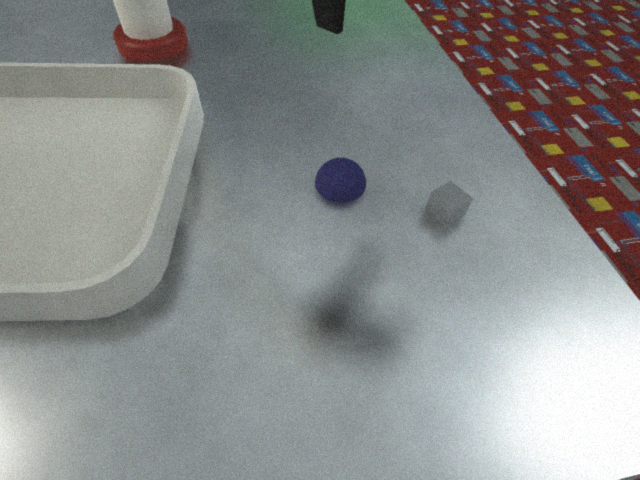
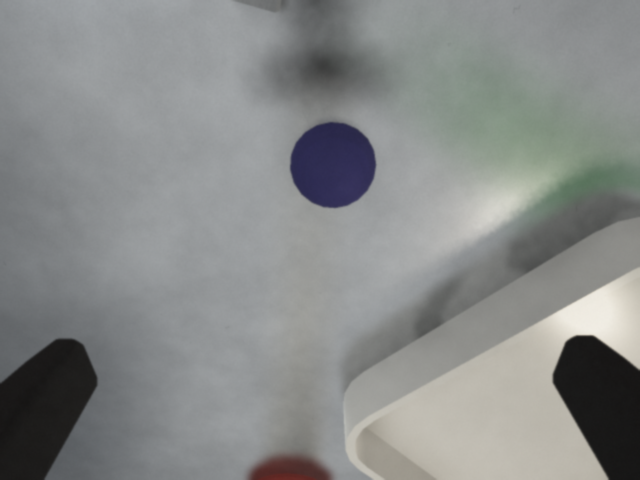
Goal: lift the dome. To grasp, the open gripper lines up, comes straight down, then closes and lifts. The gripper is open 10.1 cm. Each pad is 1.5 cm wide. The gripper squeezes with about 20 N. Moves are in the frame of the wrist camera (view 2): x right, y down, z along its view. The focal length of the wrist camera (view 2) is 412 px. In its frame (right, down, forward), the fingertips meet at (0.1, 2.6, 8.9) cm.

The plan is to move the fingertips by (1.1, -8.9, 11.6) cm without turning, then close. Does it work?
No

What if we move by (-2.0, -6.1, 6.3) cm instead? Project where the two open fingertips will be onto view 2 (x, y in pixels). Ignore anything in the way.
(132, 146) and (405, 142)

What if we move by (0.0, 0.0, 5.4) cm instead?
(177, 315) and (467, 313)

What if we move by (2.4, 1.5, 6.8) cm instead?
(252, 347) and (518, 345)

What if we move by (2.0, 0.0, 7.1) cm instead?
(243, 307) and (503, 305)
